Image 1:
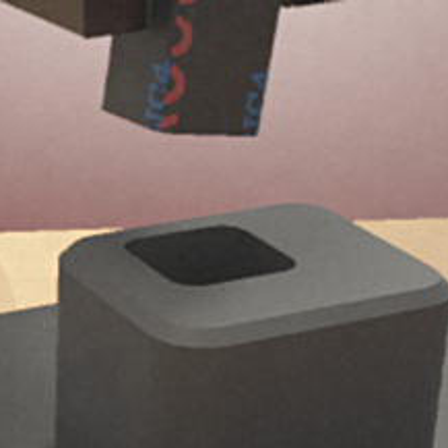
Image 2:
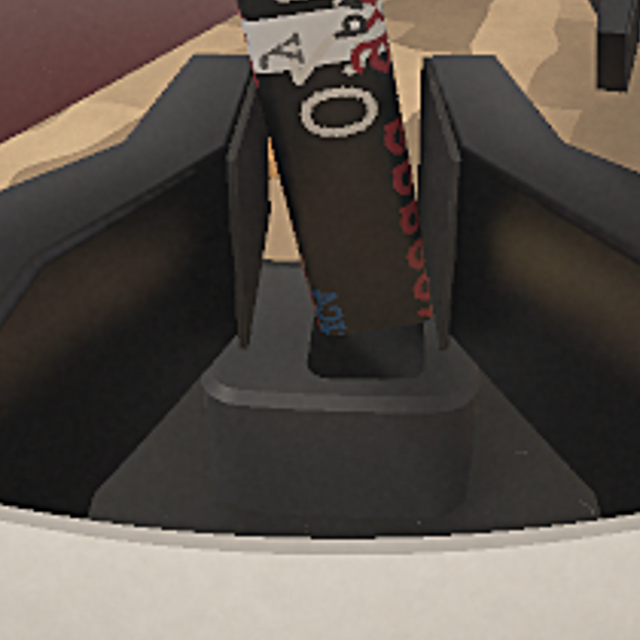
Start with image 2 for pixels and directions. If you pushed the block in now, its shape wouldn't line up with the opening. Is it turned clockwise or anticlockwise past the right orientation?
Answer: It's turned anticlockwise past it.
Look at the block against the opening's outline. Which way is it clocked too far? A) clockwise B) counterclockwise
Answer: B
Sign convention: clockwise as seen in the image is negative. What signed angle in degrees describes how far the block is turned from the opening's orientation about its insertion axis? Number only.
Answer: 3
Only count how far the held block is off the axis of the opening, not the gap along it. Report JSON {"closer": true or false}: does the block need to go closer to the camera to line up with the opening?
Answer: {"closer": false}
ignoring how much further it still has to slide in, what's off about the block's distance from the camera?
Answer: it's too close
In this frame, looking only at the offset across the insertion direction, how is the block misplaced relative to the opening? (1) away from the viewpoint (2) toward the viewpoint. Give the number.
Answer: 2
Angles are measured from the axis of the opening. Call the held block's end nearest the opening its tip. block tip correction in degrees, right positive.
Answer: -10
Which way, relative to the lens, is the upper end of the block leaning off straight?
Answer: Toward the lens
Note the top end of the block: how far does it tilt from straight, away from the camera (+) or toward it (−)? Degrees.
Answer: -3°
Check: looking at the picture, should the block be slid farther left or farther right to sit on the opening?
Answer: Farther left
